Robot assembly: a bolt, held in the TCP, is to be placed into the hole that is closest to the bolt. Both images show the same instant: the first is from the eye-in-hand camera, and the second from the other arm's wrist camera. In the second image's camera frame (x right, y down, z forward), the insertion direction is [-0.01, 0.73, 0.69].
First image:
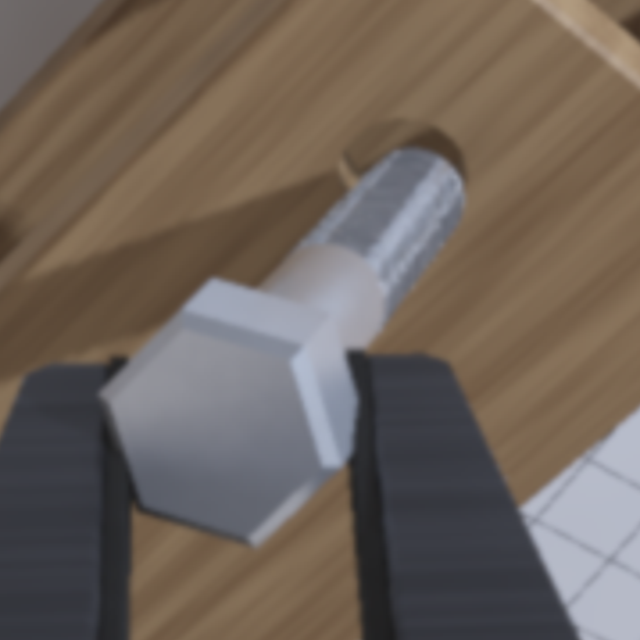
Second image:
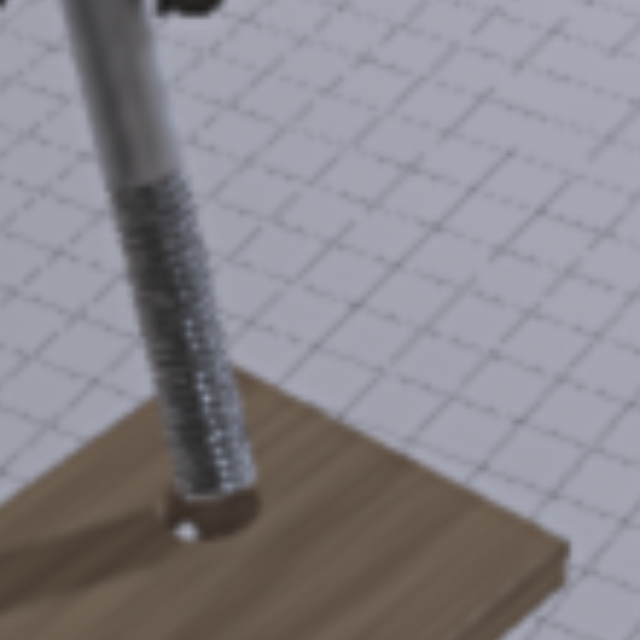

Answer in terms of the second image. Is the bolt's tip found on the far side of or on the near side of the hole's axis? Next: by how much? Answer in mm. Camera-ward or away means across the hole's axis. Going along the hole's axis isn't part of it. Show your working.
The second image: leading end at (217, 484), hole at (209, 506)
The first image: leading end at (414, 197), hole at (402, 173)
Let g be the gap along the axis, d the offset away from the second image's camera, and s the offset to the right in the second image
s ≈ 0.7 mm
In the second image it looks 1.5 mm out along the axis: 0.76 g + 0.65 d = 1.5
In the first image it looks 1.3 mm out along the axis: 0.52 g - 0.85 d - 0.09 s = 1.3
Solving: g = 2.2 mm, d = -0.3 mm
Final answer: Near side, 0.3 mm

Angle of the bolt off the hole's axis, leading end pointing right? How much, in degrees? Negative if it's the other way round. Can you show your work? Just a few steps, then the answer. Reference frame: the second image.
Leading end at (217, 484)
30 mm back along its center line: (122, 79)
If it were straight, that would be at (191, 133)
The difference has a component of 65.1 px left
At about 15.15 px/mm, that's 65.1 / 15.15 = 4.3 mm
Its back end leans asin(4.3 / 30) = 8° that way, so its leading end points right
Final answer: 8

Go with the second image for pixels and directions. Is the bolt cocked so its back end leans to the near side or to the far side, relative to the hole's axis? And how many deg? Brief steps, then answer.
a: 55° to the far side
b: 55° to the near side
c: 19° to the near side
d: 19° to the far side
If it were straight, the bolt would be seen about 50° from end-on
It's seen about 69° from end-on
Its back end leans 69 - 50 = 19° to the far side, so its leading end points to the near side
Final answer: d
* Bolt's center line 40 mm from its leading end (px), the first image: (245, 398)
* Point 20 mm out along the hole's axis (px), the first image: (392, 374)
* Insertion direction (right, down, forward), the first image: [0.04, -0.58, 0.82]
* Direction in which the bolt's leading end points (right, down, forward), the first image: [0.20, -0.27, 0.94]
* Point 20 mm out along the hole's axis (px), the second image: (191, 282)
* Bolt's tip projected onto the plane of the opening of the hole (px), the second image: (219, 507)
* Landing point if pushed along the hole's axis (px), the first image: (415, 177)
